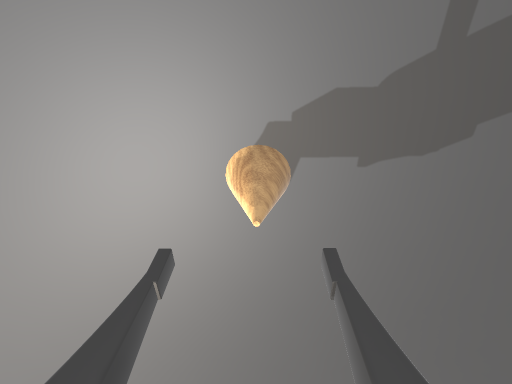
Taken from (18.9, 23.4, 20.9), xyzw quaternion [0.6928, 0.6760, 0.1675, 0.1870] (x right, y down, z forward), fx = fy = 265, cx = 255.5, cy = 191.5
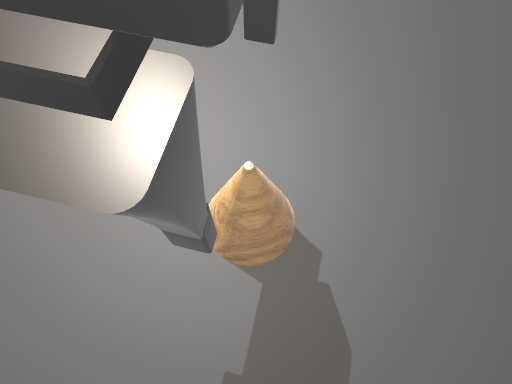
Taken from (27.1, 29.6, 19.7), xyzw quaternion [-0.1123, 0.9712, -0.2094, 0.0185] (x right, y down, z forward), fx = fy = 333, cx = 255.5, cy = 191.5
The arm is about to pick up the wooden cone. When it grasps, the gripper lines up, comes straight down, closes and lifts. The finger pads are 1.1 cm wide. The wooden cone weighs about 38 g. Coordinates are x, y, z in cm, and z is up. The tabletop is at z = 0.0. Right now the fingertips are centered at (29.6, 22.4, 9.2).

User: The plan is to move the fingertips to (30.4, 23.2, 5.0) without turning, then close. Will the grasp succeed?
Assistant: No.

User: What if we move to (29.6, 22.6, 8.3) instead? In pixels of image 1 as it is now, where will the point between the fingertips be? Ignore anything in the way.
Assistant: (252, 245)

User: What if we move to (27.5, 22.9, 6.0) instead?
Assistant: (256, 196)

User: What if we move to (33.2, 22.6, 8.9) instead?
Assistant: (253, 294)
